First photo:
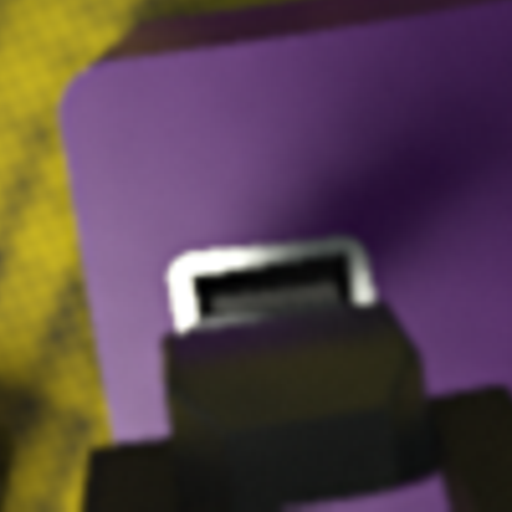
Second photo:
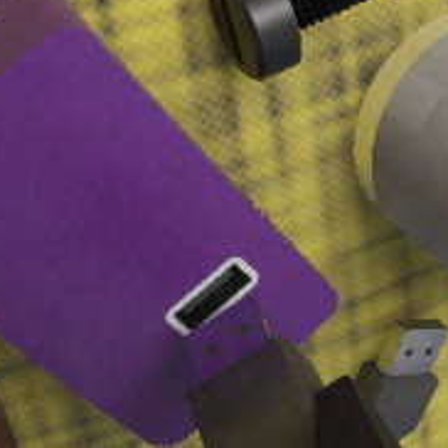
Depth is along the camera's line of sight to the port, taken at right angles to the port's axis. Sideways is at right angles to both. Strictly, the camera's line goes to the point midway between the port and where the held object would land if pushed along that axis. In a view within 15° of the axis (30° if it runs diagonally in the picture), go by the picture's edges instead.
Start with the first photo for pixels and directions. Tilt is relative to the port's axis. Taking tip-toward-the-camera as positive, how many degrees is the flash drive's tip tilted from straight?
-5 degrees

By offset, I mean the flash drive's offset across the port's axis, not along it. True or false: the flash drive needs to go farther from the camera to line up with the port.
False

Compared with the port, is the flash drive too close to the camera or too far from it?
Too far

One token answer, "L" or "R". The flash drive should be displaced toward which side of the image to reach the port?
L

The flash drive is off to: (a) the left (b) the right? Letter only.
b

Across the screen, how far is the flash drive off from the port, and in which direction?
0.9 mm to the right

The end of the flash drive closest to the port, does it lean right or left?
It leans left.
